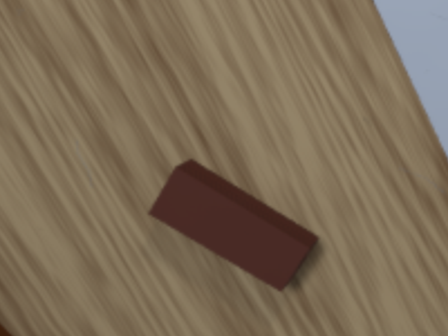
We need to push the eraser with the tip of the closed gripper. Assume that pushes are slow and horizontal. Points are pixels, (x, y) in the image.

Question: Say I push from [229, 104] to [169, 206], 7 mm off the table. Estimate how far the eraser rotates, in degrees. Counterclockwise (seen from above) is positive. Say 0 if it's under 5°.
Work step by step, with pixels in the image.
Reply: In the image, it goes mostly down.
The center of mass is at [236, 225].
The push's line passes left of the center of mass.
Pushing down, left of the center of mass, turns it counterclockwise.
Answer: 36
